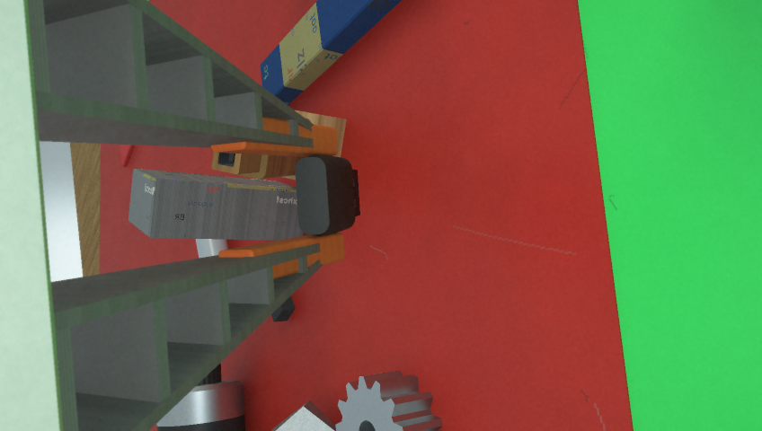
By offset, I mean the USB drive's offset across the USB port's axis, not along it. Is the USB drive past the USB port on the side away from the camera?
No

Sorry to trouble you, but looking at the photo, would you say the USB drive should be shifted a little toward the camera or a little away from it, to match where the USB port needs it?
away

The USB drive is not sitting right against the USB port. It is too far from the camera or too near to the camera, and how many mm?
Too near to the camera, by 34.9 mm.

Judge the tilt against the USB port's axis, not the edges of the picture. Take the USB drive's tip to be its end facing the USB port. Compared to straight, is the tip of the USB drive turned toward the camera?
No

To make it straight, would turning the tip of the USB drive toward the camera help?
Yes

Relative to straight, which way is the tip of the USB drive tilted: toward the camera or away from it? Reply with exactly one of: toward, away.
away

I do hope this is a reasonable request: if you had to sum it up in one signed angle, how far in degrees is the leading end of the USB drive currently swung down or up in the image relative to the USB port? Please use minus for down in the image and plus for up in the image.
-3°

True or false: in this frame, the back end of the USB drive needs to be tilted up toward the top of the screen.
False

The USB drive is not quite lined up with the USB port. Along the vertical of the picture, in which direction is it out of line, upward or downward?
Downward

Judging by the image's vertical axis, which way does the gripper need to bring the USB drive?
Up

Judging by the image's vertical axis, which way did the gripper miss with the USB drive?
Down

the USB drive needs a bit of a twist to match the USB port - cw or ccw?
cw

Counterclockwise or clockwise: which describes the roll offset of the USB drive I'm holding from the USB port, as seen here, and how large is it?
Counterclockwise, 14°.

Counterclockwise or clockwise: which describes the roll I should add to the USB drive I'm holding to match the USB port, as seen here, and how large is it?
Clockwise, 14°.
